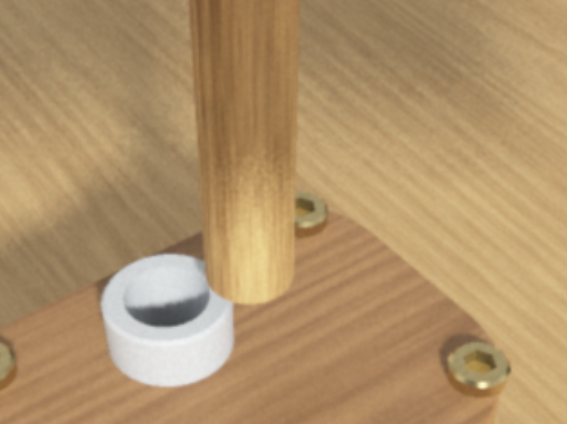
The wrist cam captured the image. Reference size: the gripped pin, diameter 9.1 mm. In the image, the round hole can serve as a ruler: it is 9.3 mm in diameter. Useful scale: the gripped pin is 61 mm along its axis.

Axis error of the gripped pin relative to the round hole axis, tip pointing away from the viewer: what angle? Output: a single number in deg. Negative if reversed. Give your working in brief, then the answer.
If it were straight, the gripped pin would be seen about 48° from end-on
It's seen about 49° from end-on
Its top leans 49 - 48 = 1° away from the viewer, so its tip points toward the viewer
Answer: -1
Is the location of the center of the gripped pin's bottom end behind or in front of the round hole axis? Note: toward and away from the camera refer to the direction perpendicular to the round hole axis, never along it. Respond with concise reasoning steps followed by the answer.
Tip at (249, 273), round hole at (166, 296)
Gap along the axis ≈ 3.8 mm
Pushed straight in, it lands at (249, 300)
Its miss has a component of 8.9 px toward the viewer
Scale that way ≈ 6.56 px/mm
Offset = 8.9 / 6.56 = 1.4 mm
Answer: in front
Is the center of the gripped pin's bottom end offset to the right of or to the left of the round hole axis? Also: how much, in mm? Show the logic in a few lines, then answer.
Tip at (249, 273), round hole at (166, 296)
Gap along the axis ≈ 3.8 mm
Pushed straight in, it lands at (249, 300)
Its miss has a component of 83.0 px to the right
Scale that way ≈ 9.39 px/mm
Offset = 83.0 / 9.39 = 8.8 mm
Answer: right, 8.8 mm
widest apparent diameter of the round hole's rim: 87 px
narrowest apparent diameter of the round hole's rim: 60 px
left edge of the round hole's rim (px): (122, 299)
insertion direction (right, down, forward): [0.03, 0.60, 0.80]
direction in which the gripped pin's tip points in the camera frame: [0.03, 0.61, 0.79]
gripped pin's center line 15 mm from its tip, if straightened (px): (247, 150)
